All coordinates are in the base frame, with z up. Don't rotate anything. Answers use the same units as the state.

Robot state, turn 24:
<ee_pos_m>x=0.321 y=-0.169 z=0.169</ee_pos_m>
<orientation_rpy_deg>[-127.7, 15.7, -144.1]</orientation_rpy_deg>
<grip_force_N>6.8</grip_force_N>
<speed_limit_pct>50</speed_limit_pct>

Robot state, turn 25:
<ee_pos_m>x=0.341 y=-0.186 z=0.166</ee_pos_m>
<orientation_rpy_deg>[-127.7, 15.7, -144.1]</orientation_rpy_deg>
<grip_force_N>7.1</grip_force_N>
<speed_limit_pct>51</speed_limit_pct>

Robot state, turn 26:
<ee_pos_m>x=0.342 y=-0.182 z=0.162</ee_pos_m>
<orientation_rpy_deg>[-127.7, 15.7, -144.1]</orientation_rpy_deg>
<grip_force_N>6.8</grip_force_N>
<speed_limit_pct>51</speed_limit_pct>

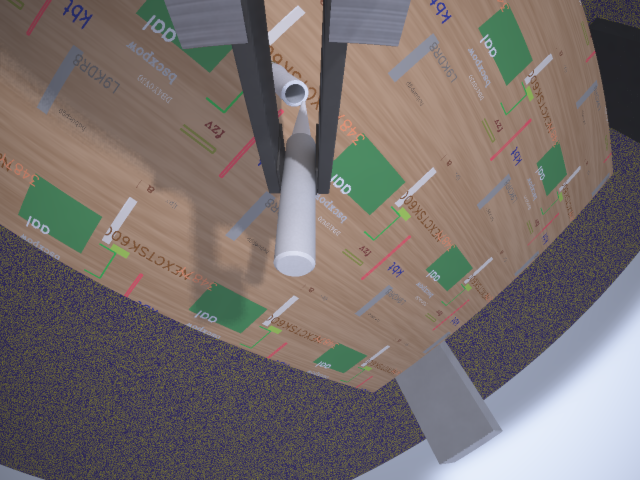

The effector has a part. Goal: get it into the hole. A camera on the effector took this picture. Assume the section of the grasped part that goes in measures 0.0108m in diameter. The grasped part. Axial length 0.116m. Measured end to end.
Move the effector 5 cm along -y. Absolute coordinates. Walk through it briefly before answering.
Now at x=0.342 y=-0.182 z=0.162
Move by x=0.000 y=-0.050 z=0.000
x: 0.342 + 0.000 = 0.342
y: -0.182 - 0.050 = -0.232
z: 0.162 + 0.000 = 0.162
=> x=0.342 y=-0.232 z=0.162
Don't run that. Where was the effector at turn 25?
x=0.341 y=-0.186 z=0.166
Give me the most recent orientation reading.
[-127.7, 15.7, -144.1]
